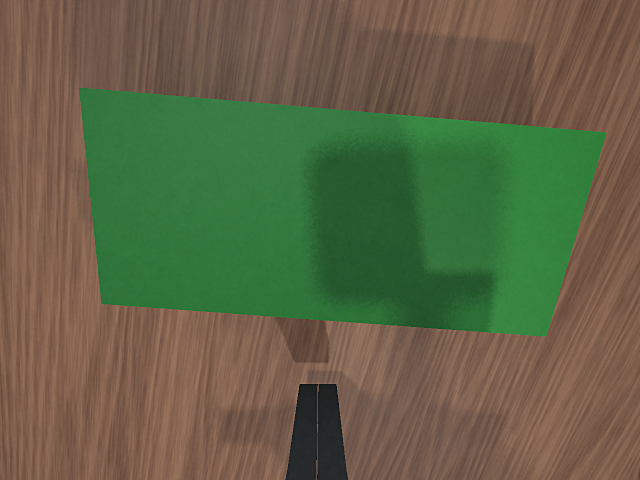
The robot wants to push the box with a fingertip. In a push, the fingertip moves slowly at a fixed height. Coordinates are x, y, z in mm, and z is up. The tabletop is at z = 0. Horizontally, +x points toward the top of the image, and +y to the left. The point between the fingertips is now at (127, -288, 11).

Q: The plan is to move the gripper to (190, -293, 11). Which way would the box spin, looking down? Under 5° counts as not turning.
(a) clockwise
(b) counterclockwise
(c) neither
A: c
